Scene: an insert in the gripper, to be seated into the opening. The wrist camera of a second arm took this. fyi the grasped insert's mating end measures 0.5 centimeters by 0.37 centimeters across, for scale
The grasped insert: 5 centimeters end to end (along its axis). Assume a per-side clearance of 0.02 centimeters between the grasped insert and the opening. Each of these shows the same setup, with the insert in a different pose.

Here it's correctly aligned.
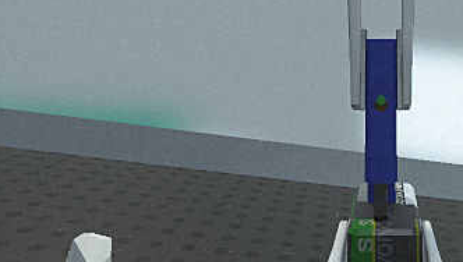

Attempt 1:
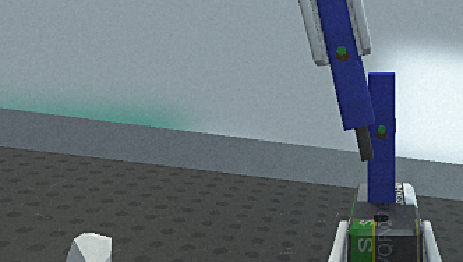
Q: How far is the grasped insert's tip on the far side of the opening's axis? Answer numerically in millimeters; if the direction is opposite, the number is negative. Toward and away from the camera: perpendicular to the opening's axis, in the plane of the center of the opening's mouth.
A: 2.2

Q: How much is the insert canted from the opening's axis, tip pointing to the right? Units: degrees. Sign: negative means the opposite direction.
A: 13.7
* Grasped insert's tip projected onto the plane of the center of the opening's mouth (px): [367, 215]

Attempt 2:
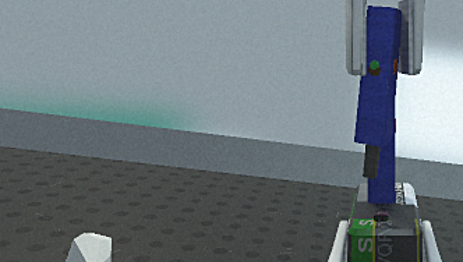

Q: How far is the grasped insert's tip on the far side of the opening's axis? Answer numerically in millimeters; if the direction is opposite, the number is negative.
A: 2.2

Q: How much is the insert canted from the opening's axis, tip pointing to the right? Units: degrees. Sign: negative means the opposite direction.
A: -5.3
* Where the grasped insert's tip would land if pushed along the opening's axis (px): [369, 215]

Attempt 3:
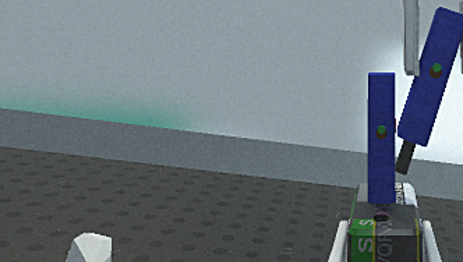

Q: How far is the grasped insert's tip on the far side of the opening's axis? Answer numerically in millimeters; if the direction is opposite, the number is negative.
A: 2.7

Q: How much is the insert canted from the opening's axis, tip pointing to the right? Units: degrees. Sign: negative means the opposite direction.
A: -19.0
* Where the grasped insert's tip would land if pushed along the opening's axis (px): [400, 214]

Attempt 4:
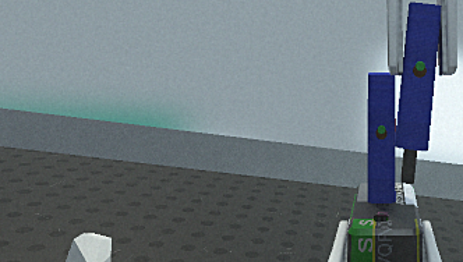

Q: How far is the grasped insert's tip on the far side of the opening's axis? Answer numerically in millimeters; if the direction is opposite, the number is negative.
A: -4.7

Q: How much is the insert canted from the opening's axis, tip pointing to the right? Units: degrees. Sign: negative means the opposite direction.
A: -6.3
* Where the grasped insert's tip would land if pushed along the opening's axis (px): [407, 224]

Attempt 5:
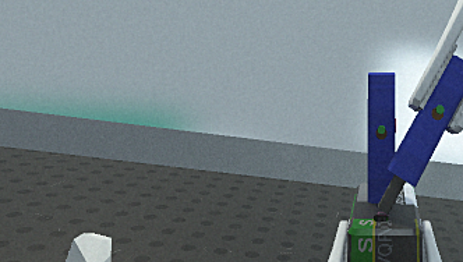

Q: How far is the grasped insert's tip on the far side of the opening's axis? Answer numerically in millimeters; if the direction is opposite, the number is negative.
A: 2.0

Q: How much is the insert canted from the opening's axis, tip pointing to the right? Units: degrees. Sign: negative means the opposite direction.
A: -31.2
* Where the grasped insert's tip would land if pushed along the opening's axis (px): [382, 215]

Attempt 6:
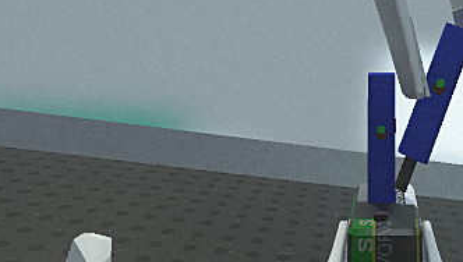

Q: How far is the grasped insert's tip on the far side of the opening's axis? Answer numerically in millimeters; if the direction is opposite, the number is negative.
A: 1.1

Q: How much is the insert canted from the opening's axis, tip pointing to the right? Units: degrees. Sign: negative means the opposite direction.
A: -21.9
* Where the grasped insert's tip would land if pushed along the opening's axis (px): [400, 216]

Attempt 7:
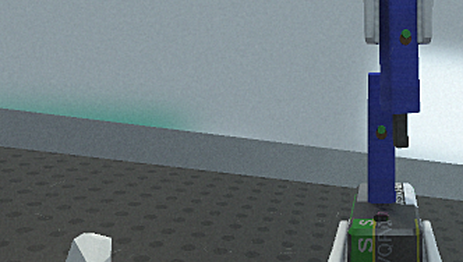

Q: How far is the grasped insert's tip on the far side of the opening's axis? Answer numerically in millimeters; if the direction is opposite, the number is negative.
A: -0.3

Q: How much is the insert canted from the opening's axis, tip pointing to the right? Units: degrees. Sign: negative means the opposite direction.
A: 1.2
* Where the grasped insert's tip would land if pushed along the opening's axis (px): [401, 218]
